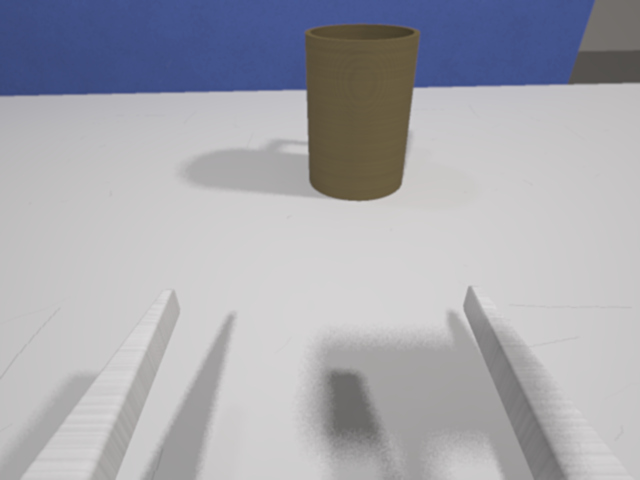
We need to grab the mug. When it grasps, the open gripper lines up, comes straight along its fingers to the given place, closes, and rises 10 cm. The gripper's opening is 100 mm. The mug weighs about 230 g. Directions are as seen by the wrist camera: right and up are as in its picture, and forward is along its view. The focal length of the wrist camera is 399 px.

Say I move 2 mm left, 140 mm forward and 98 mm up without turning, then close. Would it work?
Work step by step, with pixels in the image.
Open fingertips: (246, 129) and (389, 127)
Their height above the table: 45 mm
Way in: a finger hits the mug at (394, 129).
Answer: No

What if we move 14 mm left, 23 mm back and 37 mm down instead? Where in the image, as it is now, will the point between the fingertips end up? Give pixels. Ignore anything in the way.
(274, 435)

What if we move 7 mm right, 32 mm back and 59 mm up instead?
(349, 93)
